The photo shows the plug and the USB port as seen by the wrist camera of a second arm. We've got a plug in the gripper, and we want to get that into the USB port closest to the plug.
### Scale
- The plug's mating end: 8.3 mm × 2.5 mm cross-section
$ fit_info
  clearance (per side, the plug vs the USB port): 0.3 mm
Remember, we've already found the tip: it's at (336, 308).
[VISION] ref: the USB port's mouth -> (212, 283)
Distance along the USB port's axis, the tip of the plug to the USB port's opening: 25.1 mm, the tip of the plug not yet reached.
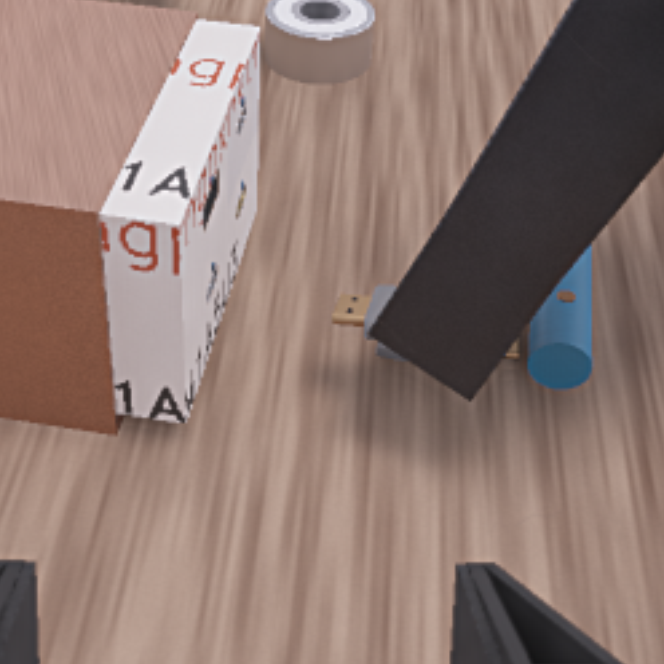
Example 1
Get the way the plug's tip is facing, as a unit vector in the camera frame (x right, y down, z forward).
[-0.96, -0.07, 0.28]
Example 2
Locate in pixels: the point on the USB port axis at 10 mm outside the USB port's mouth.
(261, 290)
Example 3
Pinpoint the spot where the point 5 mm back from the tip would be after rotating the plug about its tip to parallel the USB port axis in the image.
(361, 312)
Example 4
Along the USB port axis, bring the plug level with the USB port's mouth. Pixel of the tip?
(212, 291)
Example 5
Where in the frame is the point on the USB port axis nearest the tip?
(337, 301)
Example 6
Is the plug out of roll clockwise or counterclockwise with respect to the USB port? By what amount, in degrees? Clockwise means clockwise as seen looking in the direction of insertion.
Hard to tell from this view: probably between 12° clockwise and 18° counterclockwise. I'd look again from closer, or from another side.
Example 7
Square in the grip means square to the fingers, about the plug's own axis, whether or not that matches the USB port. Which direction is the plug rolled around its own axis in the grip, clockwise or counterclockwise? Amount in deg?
Can't tell exactly from this view: somewhere between 9° clockwise and 21° counterclockwise. I'd look again from closer, or from another side.
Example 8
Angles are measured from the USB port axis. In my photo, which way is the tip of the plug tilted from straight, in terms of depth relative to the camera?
Away from the camera
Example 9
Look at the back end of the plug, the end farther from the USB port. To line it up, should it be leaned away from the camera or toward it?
Away
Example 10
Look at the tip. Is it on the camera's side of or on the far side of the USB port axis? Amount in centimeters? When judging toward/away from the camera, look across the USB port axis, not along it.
Hard to tell from this view: somewhere between 0.8 cm to the camera's side and 0.5 cm to the far side. I'd look again from closer, or from another side.
